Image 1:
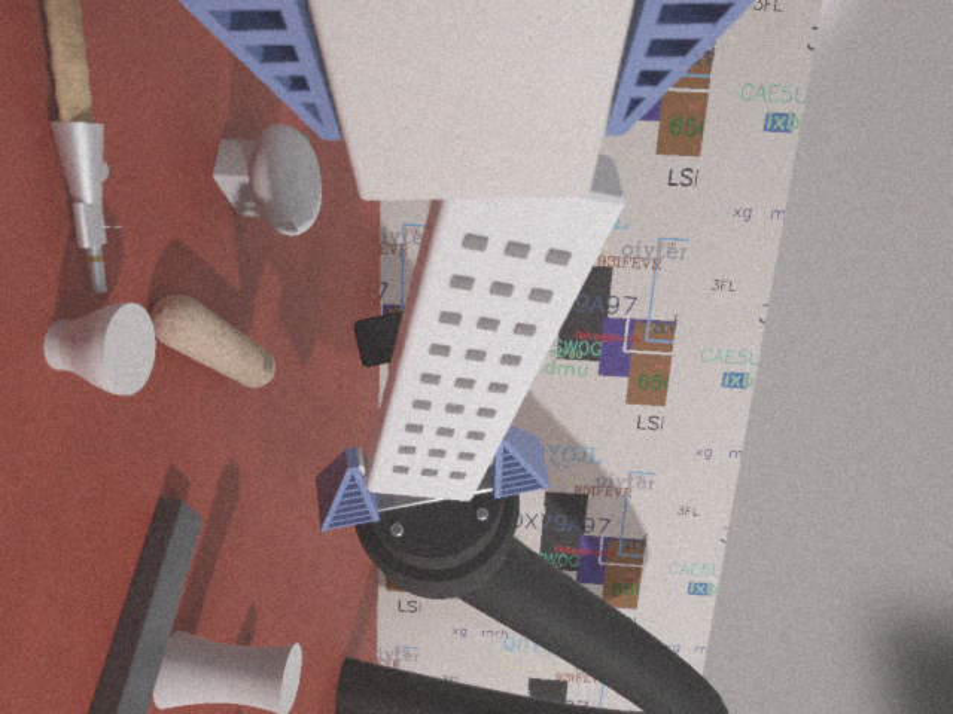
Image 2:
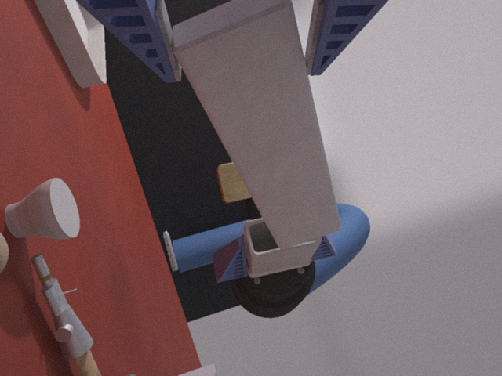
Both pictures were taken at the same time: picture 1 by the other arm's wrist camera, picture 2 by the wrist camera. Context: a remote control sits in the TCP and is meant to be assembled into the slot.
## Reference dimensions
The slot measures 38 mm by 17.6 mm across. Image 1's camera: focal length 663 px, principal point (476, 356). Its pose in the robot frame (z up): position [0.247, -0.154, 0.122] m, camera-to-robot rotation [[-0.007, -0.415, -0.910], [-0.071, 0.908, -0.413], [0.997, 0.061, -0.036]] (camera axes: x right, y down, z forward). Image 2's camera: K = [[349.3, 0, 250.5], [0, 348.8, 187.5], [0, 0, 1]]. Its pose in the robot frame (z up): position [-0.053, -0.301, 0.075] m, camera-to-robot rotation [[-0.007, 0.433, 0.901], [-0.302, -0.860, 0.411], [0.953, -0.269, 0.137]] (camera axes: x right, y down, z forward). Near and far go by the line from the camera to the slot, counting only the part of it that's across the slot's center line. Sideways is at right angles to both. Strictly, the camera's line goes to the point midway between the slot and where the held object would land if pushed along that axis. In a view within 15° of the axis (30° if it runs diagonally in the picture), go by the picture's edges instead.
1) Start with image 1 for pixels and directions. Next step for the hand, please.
Swing the remote control's tail end 14° right and 17° farther from the camera, pivoting on its leading end. Shift the remote control 13.1 mm left and 4.3 mm closer to the camera. Then push it straight in.

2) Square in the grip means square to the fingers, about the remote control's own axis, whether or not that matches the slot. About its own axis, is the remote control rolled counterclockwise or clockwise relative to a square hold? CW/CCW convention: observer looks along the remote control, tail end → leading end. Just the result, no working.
Counterclockwise
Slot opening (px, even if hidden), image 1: (473, 152)
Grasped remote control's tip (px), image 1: (539, 160)
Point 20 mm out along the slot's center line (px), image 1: (474, 215)
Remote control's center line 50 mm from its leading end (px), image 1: (477, 322)
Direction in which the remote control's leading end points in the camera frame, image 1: [0.25, -0.63, -0.74]
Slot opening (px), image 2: (282, 231)
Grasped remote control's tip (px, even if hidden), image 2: (306, 229)
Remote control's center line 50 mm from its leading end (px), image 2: (287, 177)
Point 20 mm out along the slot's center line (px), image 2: (285, 220)
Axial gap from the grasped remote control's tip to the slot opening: 6.4 mm
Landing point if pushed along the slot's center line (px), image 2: (305, 232)
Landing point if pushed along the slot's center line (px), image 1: (541, 137)
